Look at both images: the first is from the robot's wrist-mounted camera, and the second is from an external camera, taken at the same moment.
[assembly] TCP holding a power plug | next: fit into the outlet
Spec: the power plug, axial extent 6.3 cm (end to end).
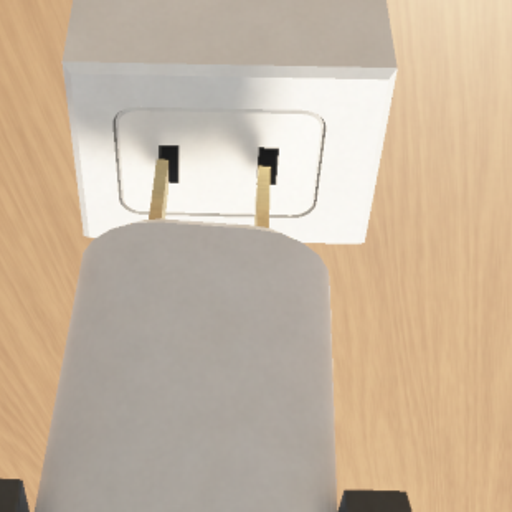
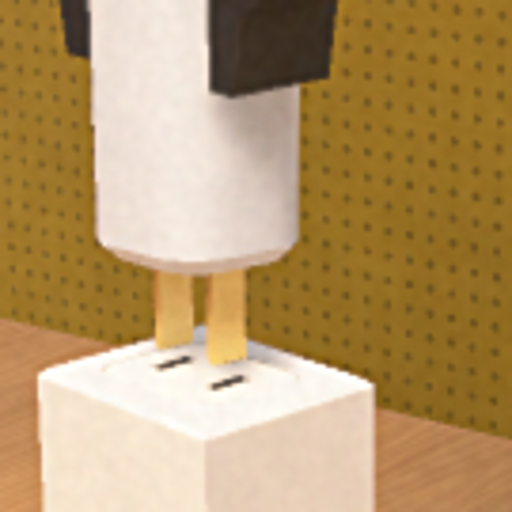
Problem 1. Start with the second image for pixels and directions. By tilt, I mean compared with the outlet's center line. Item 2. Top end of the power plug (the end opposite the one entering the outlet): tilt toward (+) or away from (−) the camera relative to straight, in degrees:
-3°

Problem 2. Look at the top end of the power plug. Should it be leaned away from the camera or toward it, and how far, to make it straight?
Toward the camera, 3 degrees

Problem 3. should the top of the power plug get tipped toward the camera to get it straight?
yes

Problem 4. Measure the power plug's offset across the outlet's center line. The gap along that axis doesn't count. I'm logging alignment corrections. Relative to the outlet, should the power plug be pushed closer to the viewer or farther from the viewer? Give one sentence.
It should be pushed closer to the viewer.
